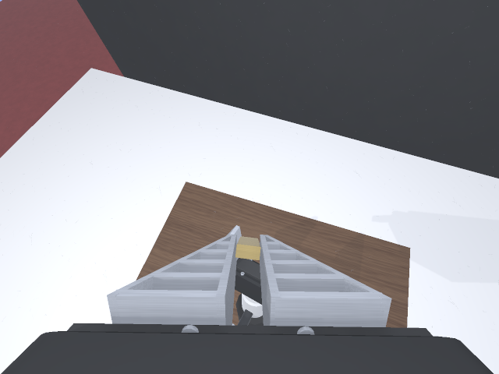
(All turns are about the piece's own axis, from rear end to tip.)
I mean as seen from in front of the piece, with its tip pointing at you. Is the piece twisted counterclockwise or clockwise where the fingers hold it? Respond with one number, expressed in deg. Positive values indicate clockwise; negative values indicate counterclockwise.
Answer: -6
